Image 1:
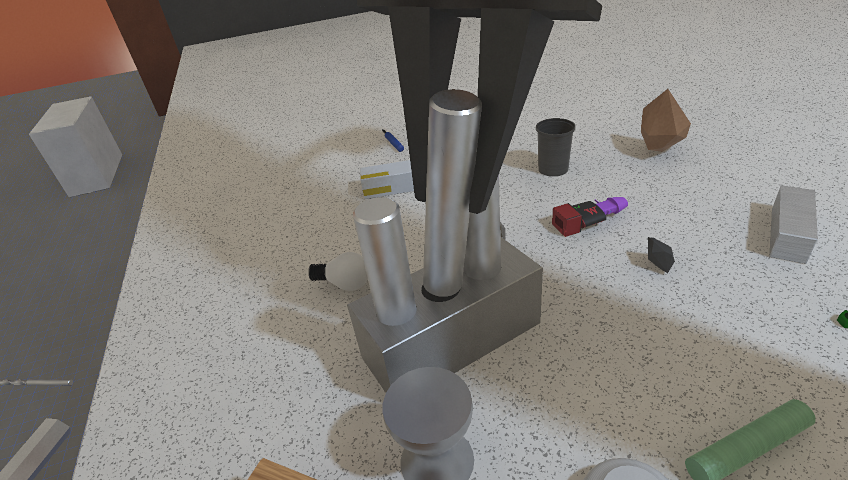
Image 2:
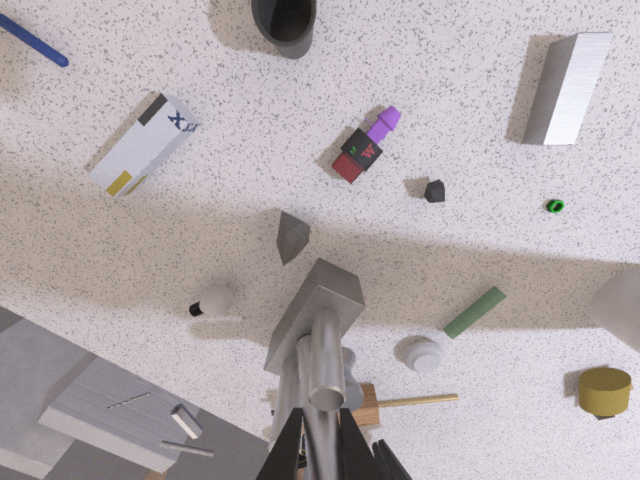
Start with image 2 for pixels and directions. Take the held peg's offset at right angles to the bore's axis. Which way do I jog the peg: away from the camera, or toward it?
away
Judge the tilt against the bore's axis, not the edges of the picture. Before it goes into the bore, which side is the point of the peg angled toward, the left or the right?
It's angled toward the left.
